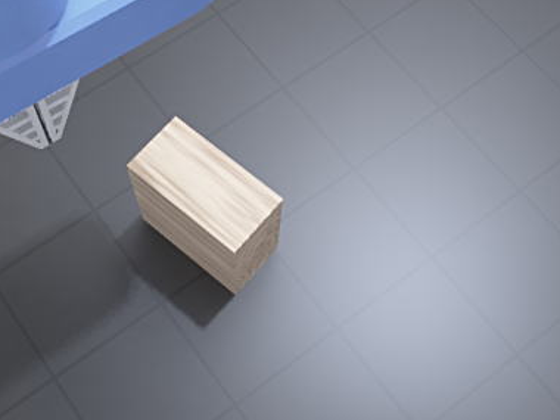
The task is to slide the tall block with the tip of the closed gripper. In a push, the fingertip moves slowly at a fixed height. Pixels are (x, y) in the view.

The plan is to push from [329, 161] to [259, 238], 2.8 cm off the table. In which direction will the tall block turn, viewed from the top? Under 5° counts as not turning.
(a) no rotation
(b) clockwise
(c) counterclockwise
b
